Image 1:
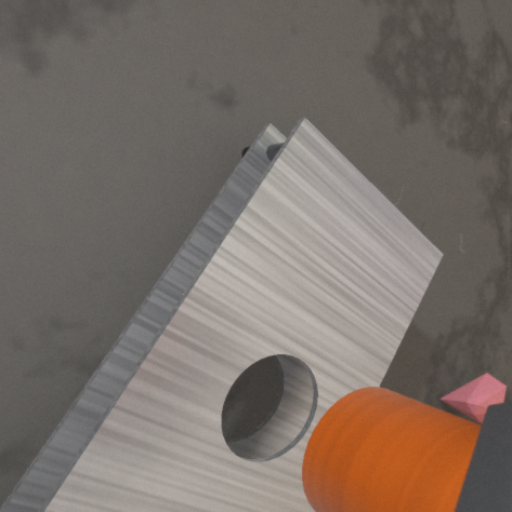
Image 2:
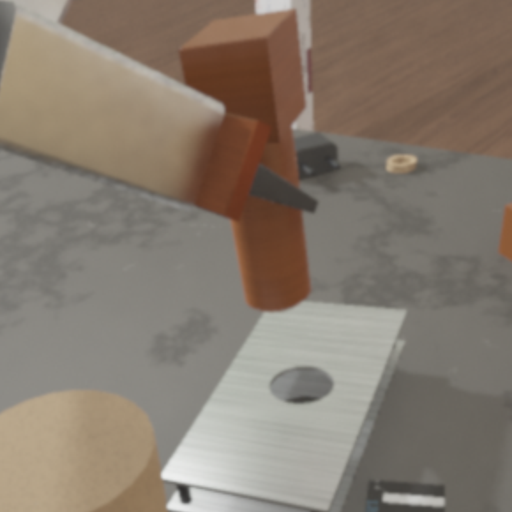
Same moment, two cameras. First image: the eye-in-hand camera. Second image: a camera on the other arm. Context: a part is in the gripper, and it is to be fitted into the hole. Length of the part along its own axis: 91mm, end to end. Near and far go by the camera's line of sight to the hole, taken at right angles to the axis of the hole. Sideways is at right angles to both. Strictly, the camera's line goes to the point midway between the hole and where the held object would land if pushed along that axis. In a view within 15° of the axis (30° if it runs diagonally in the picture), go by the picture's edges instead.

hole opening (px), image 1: (273, 407)
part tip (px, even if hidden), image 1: (355, 449)
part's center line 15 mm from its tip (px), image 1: (407, 478)
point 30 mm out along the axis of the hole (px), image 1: (350, 444)
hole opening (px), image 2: (301, 384)
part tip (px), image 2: (278, 297)
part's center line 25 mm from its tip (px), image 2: (269, 235)
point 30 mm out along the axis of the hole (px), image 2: (298, 320)
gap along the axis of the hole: 39.2 mm
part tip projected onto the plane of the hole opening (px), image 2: (284, 383)
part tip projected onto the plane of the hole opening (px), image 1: (249, 398)
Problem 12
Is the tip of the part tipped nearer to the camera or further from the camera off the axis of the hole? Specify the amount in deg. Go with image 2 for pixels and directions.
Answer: 1 deg further
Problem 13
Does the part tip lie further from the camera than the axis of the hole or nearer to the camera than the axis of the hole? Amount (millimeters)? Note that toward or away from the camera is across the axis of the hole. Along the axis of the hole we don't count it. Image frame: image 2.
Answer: 1.9 mm further
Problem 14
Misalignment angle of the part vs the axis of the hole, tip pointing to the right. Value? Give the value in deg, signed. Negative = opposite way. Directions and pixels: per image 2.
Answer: 4
